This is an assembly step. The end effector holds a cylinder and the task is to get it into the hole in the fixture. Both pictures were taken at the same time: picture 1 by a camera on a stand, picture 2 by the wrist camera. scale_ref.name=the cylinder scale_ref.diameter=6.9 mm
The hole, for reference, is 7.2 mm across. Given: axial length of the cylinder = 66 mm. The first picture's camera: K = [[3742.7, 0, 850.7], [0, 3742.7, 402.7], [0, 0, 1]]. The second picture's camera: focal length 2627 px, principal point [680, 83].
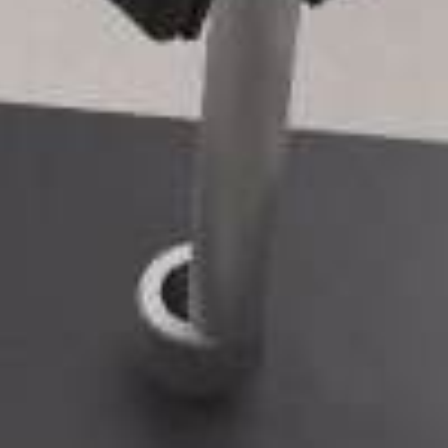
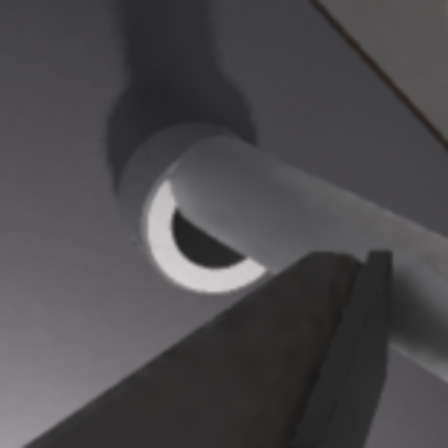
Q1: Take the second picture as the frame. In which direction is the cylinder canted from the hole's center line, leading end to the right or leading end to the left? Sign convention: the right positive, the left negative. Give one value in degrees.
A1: -1

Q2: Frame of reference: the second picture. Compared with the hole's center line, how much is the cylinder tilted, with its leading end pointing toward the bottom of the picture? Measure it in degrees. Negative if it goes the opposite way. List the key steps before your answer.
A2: Leading end at [219, 183]
30 mm back along its center line: [345, 252]
If it were straight, that would be at [337, 302]
The difference has a component of 48.3 px toward the top of the picture
At about 15.29 px/mm, that's 48.3 / 15.29 = 3.2 mm
Its rear end leans asin(3.2 / 30) = 6° that way, so its leading end points toward the bottom of the picture
=> 6

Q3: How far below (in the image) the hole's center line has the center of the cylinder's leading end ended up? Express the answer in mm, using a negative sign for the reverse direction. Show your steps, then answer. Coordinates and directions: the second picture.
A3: Leading end at [219, 183], hole at [219, 222]
Gap along the axis ≈ 0.5 mm
Pushed straight in, it lands at [217, 181]
Its miss has a component of 41.5 px toward the top of the picture
Scale that way ≈ 13.17 px/mm
Offset = 41.5 / 13.17 = 3.2 mm
=> -3.2
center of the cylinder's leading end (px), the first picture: [226, 308]
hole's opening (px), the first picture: [201, 291]
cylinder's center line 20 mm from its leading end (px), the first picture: [237, 188]
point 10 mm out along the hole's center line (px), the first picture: [199, 223]
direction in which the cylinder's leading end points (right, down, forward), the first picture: [-0.19, 0.48, 0.86]
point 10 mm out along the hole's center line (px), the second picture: [254, 260]
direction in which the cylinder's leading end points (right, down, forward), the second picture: [-0.42, -0.11, 0.90]
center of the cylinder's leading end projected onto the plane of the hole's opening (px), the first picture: [226, 312]
